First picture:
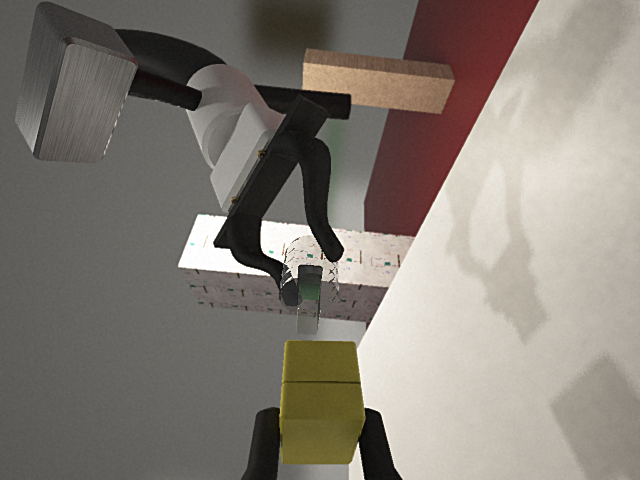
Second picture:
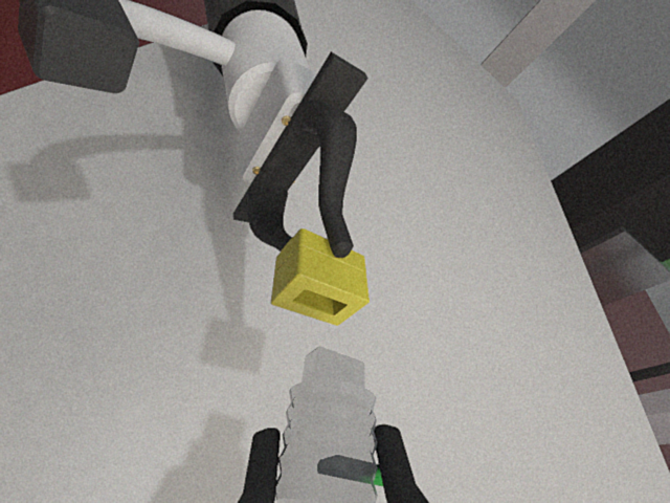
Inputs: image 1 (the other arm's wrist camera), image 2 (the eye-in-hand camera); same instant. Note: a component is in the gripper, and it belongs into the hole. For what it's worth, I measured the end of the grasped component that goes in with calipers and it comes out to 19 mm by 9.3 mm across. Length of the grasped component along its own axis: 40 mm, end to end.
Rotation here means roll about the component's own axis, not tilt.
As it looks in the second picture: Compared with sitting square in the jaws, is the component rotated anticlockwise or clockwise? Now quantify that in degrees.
29° clockwise

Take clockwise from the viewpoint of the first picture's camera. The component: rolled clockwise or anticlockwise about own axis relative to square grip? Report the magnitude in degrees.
29° anticlockwise

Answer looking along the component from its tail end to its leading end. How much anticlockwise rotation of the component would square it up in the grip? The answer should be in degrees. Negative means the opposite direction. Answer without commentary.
29

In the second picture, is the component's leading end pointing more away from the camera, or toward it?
Away

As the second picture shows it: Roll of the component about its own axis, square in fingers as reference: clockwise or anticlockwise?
Clockwise
